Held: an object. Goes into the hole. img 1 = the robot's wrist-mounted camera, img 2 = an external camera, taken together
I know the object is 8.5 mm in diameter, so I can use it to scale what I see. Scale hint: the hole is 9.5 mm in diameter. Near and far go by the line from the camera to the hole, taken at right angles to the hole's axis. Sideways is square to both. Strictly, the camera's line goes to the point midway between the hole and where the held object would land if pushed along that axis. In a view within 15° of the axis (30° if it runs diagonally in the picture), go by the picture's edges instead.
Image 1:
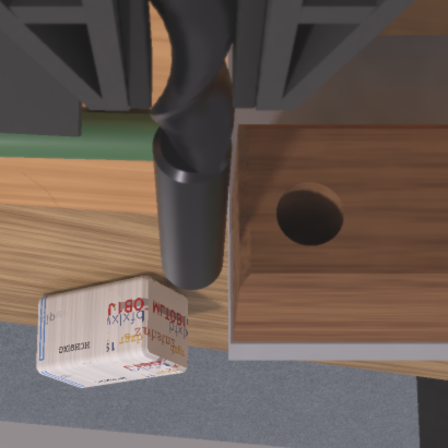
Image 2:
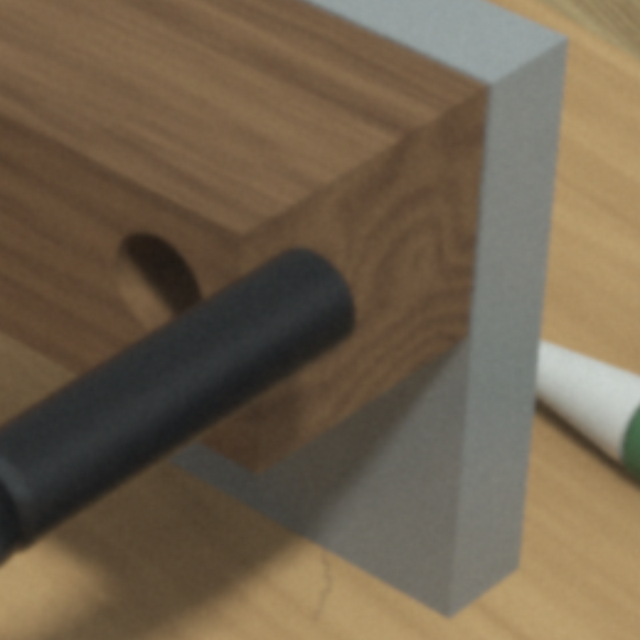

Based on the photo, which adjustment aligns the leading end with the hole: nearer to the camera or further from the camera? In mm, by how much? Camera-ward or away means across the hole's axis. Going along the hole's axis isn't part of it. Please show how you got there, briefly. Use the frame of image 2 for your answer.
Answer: Image 2: leading end at [319, 293], hole at [158, 286]
Image 1: leading end at [192, 262], hole at [310, 213]
Let g be the gap along the axis, d the offset away from image 2's camera, and s the offset downward in image 2
s ≈ 7.0 mm
In image 2 it looks -10.2 mm out along the axis: 0.79 g + 0.62 d - 0.01 s = -10.2
In image 1 it looks -10.4 mm out along the axis: 0.4 g + 0.81 d + 0.43 s = -10.4
Solving: g = 0.3 mm, d = -16.7 mm
Answer: 16.7 mm further
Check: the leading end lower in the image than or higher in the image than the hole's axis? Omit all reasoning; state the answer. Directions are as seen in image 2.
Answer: lower
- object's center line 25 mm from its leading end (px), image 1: [192, 187]
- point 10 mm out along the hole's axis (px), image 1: [318, 183]
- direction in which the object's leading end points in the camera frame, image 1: [0.00, 0.22, 0.97]
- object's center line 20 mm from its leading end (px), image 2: [141, 406]
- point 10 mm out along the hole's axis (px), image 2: [72, 339]
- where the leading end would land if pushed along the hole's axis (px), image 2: [321, 292]
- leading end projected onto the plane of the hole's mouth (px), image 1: [192, 263]
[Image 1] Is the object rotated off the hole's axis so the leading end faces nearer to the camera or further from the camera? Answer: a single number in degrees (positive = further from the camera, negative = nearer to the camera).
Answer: 0
